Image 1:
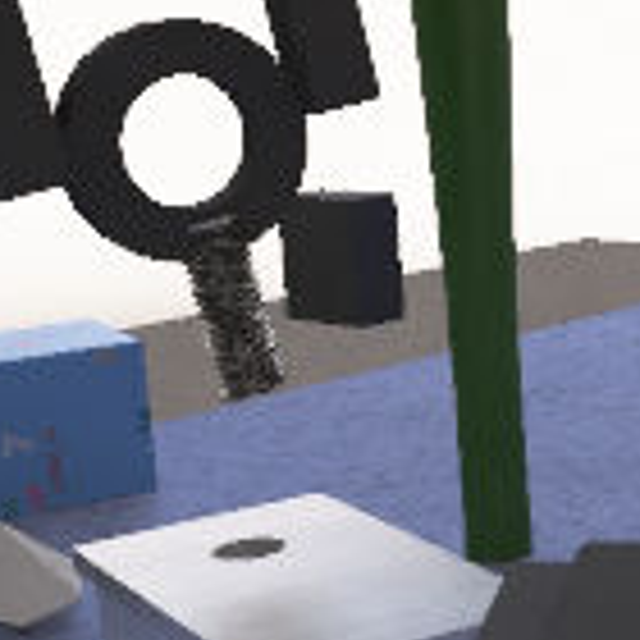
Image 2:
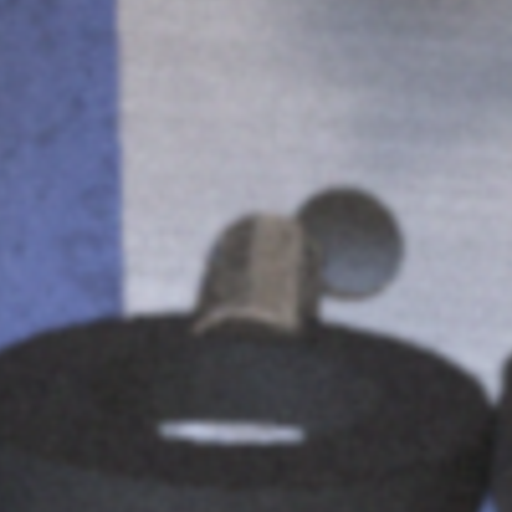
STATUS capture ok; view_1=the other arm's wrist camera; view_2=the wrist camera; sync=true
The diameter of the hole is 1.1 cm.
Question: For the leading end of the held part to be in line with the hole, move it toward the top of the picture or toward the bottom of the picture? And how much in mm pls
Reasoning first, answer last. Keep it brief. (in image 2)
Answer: Tip at [266, 268], hole at [345, 244]
Gap along the axis ≈ 25.1 mm
Pushed straight in, it lands at [332, 192]
Its miss has a component of 52.2 px toward the top of the picture
Scale that way ≈ 10.69 px/mm
Offset = 52.2 / 10.69 = 4.9 mm
Answer: 4.9 mm down

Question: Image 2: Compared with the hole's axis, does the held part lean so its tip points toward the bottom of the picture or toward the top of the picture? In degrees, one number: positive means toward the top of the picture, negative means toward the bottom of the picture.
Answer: 0

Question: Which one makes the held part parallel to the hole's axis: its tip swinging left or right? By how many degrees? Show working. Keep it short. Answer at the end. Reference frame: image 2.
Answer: Tip at [266, 268]
50 mm back along its center line: [219, 496]
If it were straight, that would be at [74, 490]
The difference has a component of 141.2 px right
At about 15.75 px/mm, that's 141.2 / 15.75 = 9.0 mm
Its rear end leans asin(9.0 / 50) = 10° that way, so its tip points left
Answer: 10 degrees right

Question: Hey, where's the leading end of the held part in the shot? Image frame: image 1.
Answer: [254, 391]

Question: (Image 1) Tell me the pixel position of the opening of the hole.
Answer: [249, 548]

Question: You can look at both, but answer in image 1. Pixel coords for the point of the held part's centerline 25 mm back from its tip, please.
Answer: [209, 230]

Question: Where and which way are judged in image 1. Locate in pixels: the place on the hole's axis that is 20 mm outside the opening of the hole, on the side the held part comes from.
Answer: [236, 421]

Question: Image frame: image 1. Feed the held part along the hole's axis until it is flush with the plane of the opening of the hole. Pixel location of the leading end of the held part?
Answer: [269, 553]

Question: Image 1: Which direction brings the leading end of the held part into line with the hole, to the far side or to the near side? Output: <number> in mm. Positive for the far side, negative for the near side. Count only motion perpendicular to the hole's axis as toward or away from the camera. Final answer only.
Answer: +4.1

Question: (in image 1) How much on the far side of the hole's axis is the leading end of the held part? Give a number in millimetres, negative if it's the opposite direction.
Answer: -4.1
